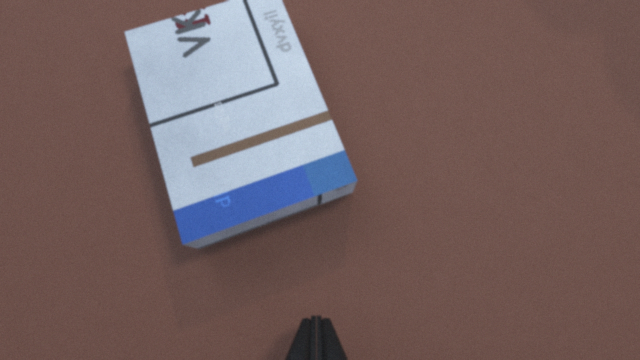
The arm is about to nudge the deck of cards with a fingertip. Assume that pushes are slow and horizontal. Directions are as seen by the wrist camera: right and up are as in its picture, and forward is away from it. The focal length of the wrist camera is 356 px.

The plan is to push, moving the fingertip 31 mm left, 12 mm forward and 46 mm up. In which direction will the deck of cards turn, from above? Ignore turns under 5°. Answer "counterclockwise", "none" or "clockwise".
clockwise

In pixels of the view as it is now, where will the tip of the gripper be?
(227, 187)

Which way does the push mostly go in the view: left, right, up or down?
up

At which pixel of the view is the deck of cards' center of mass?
(239, 112)

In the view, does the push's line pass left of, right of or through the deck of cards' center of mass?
Left of it
